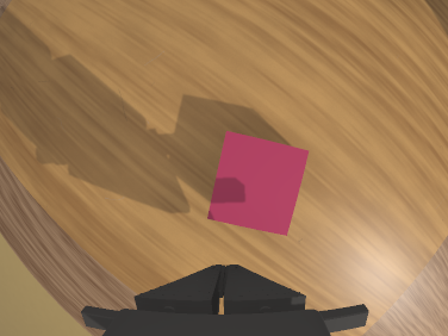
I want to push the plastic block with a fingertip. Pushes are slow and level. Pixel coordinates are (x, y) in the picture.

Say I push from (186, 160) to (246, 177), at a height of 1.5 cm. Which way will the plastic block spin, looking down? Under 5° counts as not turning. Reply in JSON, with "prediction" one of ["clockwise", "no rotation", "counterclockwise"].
{"prediction": "no rotation"}
